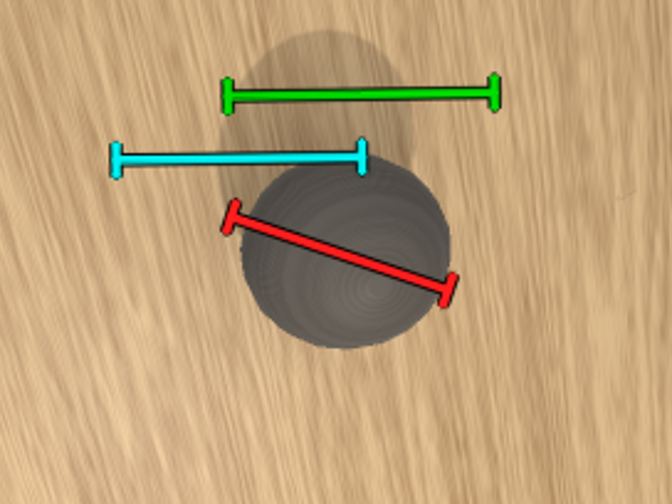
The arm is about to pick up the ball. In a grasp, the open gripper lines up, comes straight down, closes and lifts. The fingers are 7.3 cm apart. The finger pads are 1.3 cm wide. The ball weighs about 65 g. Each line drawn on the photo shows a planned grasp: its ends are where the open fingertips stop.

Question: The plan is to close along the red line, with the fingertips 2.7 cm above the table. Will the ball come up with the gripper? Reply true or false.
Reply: true
